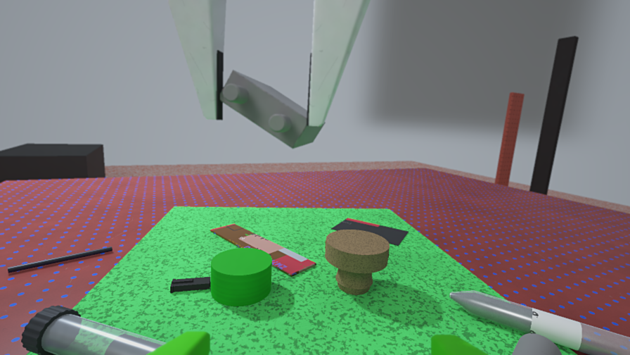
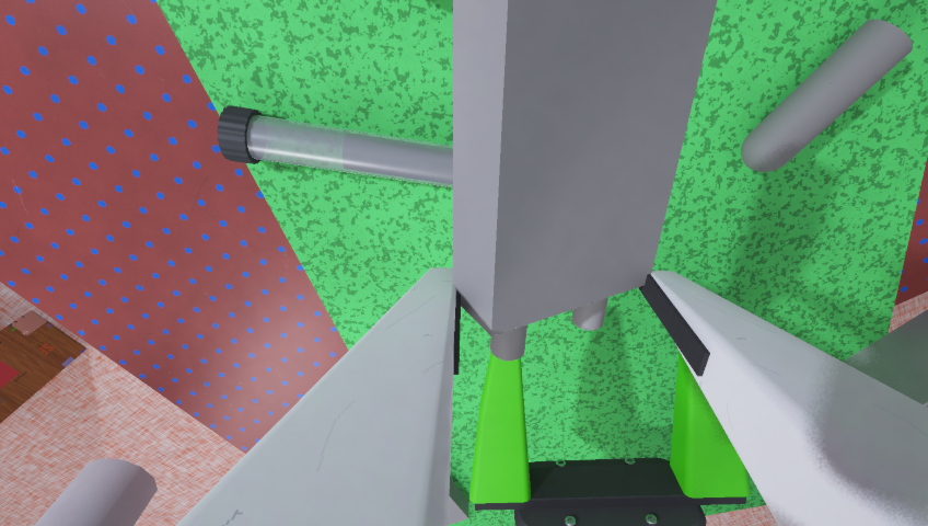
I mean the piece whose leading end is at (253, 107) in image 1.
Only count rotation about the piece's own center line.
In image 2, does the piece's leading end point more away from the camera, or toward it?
away
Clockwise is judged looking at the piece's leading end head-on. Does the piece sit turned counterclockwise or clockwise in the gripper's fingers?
clockwise
